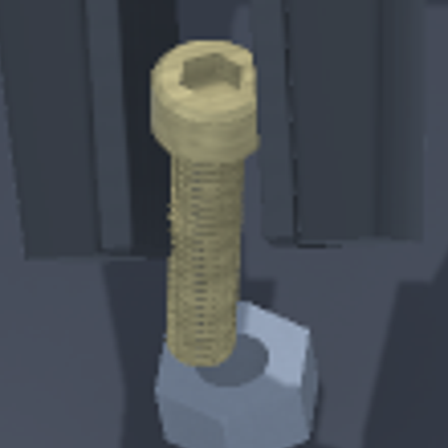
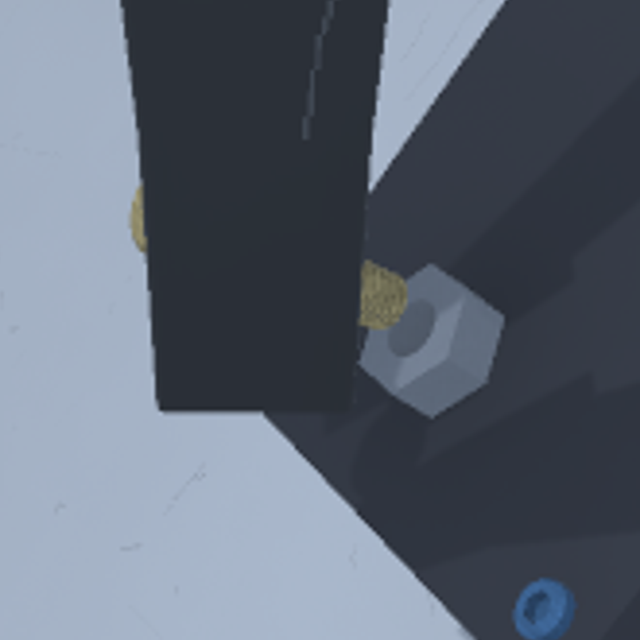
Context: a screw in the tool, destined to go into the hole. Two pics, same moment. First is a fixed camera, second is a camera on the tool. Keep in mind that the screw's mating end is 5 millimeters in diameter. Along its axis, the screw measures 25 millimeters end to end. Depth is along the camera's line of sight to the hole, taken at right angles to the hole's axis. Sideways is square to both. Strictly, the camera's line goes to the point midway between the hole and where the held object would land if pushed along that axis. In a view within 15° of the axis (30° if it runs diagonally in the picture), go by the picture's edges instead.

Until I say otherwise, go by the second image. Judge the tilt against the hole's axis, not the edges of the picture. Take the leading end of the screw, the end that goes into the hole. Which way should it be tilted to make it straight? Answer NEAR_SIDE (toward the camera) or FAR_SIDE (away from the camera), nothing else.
NEAR_SIDE
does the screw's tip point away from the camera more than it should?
yes
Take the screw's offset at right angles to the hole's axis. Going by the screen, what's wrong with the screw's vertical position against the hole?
It's high
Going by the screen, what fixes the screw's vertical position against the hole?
Bring it lower
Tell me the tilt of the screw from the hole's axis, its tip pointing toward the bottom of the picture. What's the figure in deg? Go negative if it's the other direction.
-7
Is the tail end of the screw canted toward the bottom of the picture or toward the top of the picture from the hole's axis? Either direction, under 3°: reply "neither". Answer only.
Down
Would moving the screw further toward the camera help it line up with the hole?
Yes
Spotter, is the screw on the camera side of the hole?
No
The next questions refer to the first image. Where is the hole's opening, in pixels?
(232, 360)
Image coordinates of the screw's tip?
(200, 343)
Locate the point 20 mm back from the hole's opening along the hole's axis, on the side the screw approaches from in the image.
(189, 150)
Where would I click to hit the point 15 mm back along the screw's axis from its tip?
(206, 190)
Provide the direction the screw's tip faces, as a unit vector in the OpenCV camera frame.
[-0.08, 0.61, 0.79]
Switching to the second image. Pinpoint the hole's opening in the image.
(411, 328)
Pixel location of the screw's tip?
(386, 302)
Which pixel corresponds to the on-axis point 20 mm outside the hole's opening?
(238, 216)
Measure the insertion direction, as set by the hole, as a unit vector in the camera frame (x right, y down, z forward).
[0.71, 0.36, 0.61]
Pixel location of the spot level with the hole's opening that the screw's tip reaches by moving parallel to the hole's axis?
(404, 314)
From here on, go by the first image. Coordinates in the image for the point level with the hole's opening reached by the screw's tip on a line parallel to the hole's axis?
(205, 365)
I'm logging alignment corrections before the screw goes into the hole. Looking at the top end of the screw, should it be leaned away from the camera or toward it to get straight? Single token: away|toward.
away
